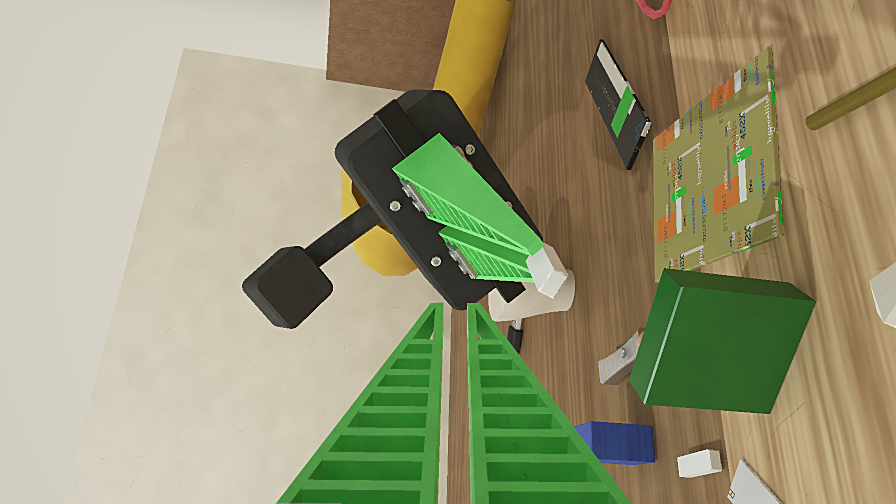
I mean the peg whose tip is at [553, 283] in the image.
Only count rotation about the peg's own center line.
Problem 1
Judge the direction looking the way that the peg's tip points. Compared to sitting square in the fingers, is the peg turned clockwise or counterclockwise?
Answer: Clockwise
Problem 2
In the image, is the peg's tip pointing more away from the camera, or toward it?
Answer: Toward
